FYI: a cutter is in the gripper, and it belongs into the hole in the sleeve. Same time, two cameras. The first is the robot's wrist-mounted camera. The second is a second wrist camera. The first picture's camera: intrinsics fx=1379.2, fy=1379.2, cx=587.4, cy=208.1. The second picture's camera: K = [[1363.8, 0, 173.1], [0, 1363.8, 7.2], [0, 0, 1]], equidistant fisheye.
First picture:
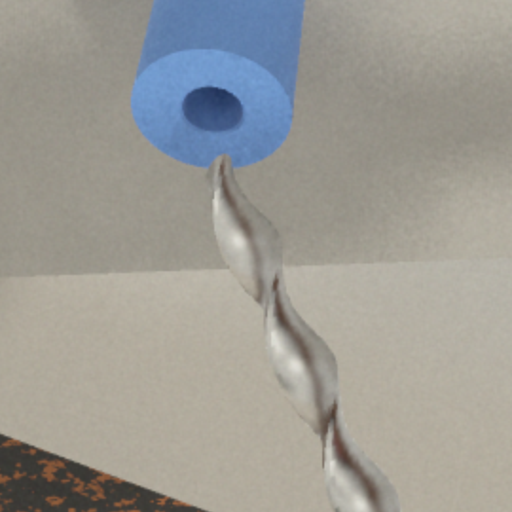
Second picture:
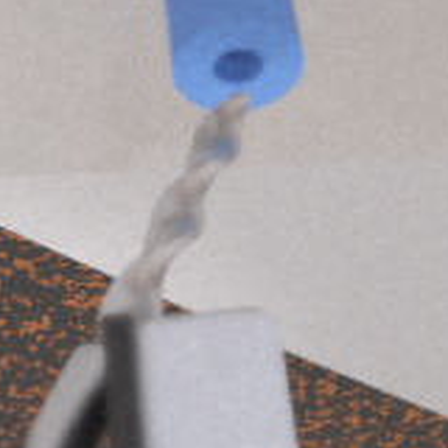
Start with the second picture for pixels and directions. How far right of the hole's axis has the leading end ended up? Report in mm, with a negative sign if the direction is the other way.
-1

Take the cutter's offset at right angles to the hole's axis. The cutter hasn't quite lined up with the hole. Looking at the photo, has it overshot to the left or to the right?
It has overshot to the left.

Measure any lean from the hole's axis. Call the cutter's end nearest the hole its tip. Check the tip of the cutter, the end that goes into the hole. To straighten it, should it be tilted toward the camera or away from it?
Toward the camera

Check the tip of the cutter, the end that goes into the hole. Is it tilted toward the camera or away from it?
Away from it

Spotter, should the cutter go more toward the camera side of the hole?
No

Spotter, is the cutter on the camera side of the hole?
Yes

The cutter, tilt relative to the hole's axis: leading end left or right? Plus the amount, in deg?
20° right

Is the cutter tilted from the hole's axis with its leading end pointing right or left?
Right
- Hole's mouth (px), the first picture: (212, 111)
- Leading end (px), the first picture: (218, 172)
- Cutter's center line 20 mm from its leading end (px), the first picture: (303, 364)
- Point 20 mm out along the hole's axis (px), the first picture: (183, 276)
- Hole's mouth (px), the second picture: (238, 68)
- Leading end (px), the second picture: (236, 108)
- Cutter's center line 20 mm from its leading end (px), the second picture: (175, 227)
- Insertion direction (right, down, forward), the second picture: [-0.08, -0.70, 0.71]
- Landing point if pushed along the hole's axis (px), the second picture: (229, 60)
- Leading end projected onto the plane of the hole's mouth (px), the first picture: (226, 121)
